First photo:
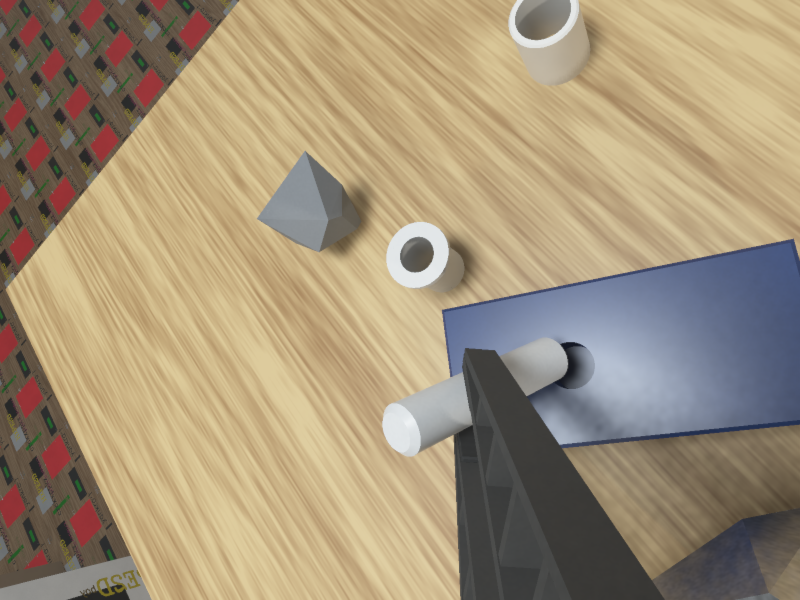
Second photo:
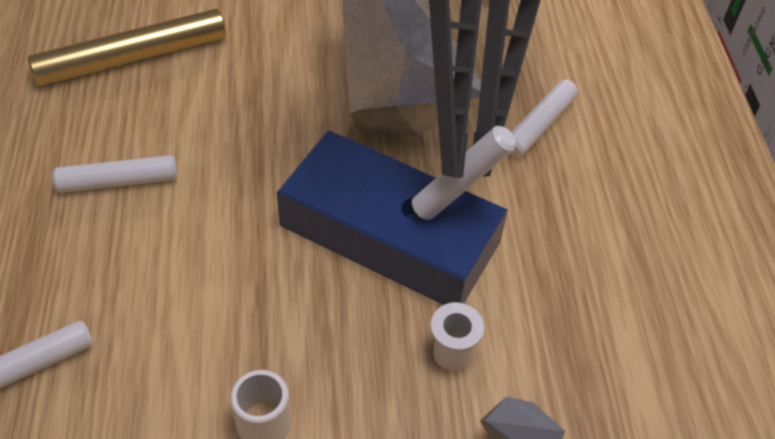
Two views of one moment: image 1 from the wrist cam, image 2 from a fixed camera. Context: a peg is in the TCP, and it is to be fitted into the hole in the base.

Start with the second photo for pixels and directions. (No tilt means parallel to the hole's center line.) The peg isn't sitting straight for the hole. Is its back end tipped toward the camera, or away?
Away
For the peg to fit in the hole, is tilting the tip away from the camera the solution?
Yes
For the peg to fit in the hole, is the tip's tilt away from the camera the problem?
No
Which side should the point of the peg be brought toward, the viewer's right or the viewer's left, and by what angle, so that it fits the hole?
The viewer's right, 32.9°
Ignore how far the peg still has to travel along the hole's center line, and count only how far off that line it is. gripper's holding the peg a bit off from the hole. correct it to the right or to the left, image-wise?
to the left
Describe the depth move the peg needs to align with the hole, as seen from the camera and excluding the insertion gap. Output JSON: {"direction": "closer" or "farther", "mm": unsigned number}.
{"direction": "farther", "mm": 3}
